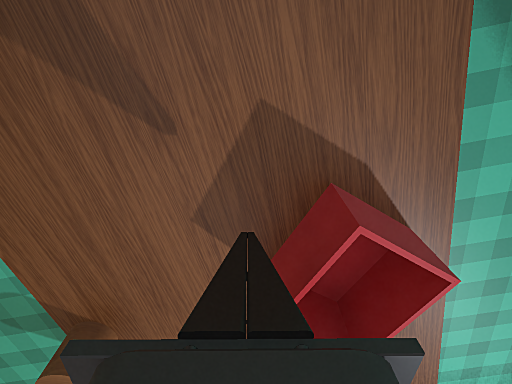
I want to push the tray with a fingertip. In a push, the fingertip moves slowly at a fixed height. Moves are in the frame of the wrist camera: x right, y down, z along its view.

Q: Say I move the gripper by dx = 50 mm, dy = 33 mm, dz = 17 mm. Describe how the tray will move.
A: It slides along with almost no turn.

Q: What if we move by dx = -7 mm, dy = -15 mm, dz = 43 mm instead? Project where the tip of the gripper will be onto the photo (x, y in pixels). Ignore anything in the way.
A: (239, 206)

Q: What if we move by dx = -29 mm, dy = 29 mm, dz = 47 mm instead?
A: (211, 263)
